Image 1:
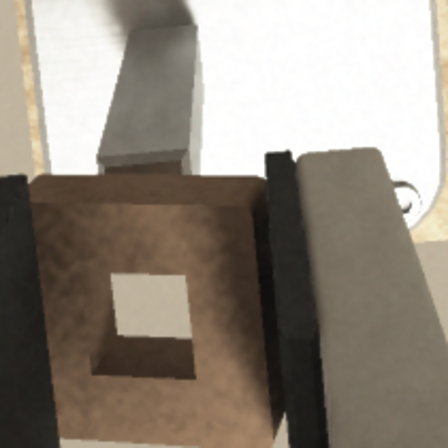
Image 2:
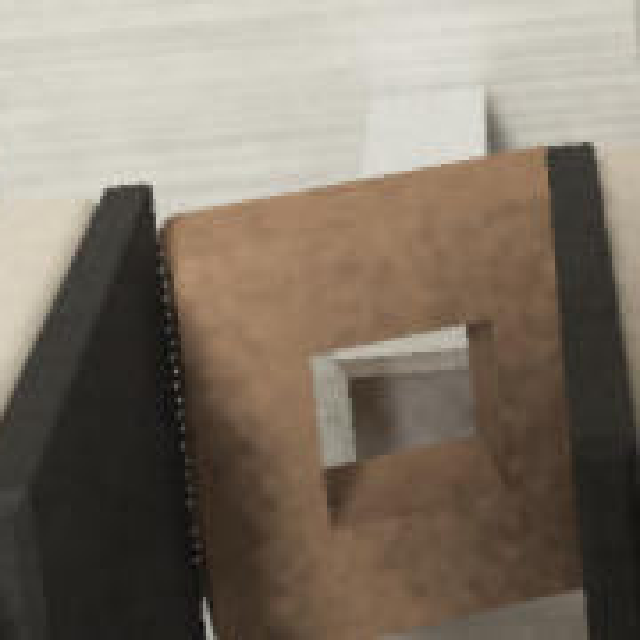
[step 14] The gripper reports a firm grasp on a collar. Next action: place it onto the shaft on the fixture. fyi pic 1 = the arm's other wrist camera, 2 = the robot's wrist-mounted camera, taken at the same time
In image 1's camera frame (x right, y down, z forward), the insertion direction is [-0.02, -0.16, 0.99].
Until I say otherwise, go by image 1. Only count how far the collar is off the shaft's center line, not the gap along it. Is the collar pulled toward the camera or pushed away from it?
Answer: pushed

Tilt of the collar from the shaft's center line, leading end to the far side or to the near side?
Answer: near side

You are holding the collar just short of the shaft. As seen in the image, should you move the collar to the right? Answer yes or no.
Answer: No

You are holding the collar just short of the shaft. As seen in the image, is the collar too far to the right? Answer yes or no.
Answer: Yes

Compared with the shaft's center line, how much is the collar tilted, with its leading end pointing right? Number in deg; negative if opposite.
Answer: +14

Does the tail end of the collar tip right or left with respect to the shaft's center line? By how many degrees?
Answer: 14 degrees left

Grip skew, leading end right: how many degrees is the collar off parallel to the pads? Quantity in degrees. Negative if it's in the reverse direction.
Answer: +15

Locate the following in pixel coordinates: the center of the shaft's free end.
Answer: (146, 200)

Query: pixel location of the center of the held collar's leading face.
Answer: (161, 288)

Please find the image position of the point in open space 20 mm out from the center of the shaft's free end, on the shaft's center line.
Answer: (127, 326)

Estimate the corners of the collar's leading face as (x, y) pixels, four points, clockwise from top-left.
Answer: (33, 171), (269, 173), (291, 407), (61, 394)

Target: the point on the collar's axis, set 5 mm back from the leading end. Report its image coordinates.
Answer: (140, 321)

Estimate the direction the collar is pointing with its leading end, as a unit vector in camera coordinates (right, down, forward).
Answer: [0.24, -0.18, 0.95]

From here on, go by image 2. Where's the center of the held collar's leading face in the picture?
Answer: (383, 371)

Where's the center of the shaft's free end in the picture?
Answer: (416, 431)

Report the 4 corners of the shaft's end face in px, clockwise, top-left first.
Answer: (347, 378), (473, 366), (484, 484), (359, 495)

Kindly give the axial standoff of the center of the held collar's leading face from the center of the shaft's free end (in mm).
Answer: 4.3

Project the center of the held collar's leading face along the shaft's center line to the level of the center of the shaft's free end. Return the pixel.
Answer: (387, 328)

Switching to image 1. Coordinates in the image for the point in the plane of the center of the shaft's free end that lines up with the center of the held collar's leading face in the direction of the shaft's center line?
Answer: (164, 263)

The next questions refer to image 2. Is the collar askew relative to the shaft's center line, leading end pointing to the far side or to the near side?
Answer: far side

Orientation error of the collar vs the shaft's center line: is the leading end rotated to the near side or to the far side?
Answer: far side
